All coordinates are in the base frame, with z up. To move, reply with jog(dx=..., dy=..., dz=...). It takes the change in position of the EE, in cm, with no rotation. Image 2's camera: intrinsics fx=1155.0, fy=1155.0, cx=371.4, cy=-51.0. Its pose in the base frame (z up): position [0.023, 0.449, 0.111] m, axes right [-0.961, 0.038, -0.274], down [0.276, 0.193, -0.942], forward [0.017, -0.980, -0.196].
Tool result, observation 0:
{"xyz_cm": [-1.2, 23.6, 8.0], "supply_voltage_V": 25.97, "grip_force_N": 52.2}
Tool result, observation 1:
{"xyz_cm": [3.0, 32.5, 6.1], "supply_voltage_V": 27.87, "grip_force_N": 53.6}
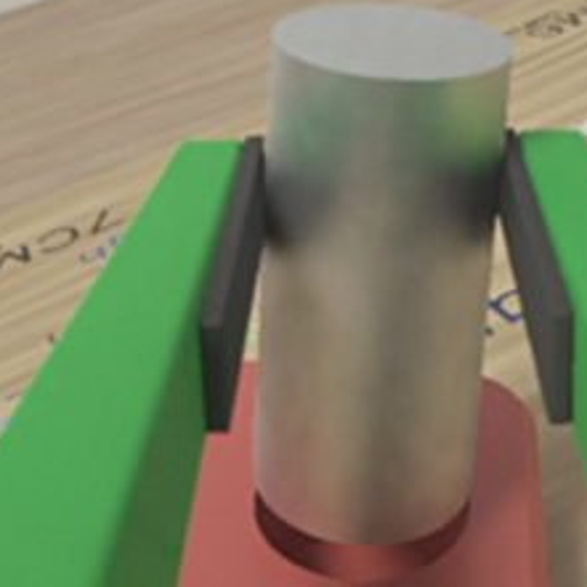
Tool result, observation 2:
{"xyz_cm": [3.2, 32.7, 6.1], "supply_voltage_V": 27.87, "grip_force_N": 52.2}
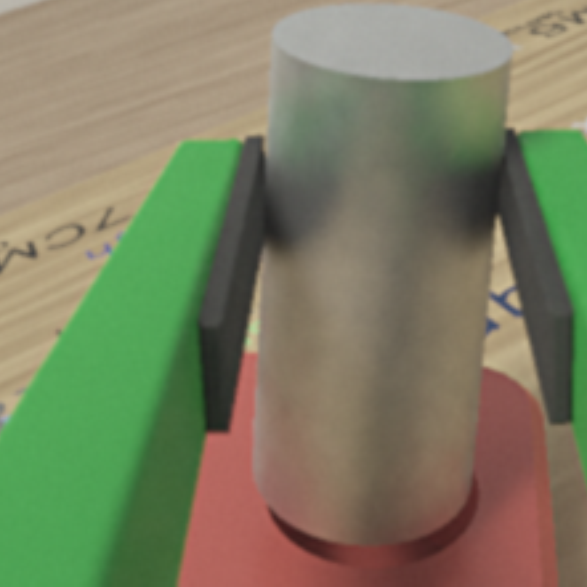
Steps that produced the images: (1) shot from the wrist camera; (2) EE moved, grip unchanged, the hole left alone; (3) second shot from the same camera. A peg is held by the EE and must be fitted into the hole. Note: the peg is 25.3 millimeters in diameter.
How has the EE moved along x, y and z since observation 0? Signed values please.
[4.4, 9.1, -1.9]
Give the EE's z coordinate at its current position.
6.1 cm
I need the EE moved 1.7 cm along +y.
jog(dx=0.0, dy=1.7, dz=0.0)
